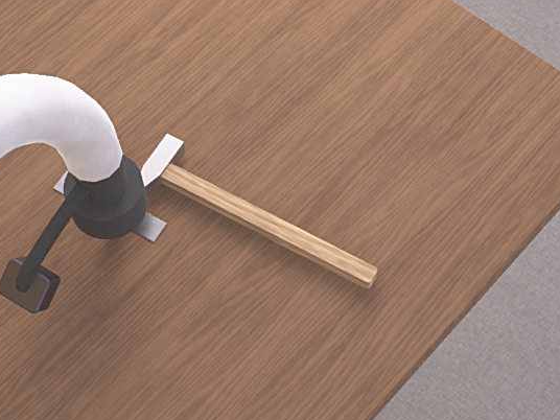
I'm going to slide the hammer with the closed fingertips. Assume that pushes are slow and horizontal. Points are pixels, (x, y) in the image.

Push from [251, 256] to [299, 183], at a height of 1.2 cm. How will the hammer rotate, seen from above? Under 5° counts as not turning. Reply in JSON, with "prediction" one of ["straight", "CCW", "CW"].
{"prediction": "CCW"}
